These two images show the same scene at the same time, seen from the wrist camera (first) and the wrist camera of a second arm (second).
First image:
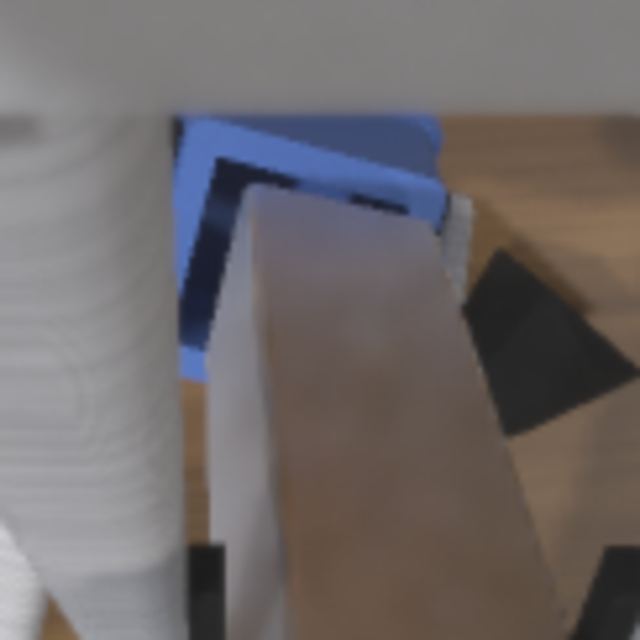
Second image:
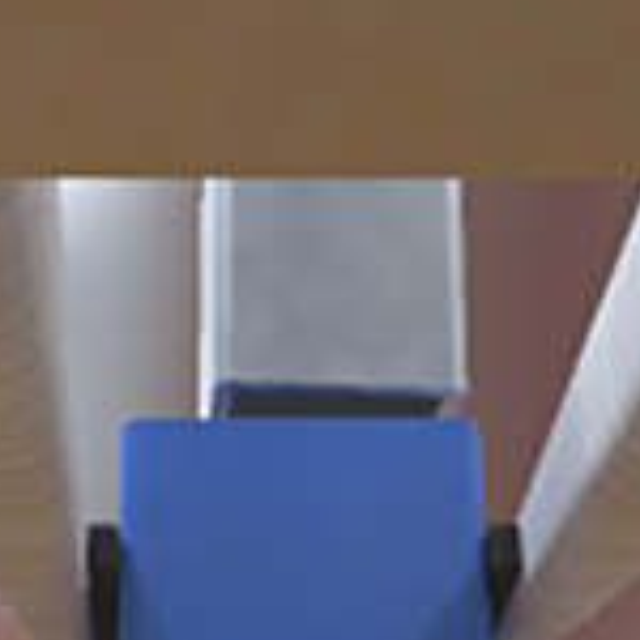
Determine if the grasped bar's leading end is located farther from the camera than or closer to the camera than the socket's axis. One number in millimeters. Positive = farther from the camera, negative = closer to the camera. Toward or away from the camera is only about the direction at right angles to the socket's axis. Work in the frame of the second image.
+0.5
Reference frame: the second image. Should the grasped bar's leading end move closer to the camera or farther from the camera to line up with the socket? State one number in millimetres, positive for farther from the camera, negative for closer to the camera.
-0.5
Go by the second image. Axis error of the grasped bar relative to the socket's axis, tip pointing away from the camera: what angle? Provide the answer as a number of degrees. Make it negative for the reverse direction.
0
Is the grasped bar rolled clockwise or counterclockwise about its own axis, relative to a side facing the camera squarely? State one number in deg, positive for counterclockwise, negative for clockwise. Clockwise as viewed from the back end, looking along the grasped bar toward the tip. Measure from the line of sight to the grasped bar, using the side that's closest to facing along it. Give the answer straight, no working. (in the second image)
+8
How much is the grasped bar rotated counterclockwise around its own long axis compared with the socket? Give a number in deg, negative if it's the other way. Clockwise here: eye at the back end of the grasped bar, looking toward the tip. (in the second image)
+2
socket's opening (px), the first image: (286, 276)
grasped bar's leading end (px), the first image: (318, 296)
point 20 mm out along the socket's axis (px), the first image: (290, 345)
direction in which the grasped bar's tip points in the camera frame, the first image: [-0.01, -0.53, 0.85]
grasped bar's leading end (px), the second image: (325, 432)
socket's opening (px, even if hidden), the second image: (287, 479)
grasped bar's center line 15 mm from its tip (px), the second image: (324, 268)
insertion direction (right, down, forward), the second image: [0.00, 0.97, -0.24]
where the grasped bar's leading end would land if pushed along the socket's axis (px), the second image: (326, 480)
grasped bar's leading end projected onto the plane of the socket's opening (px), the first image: (317, 282)
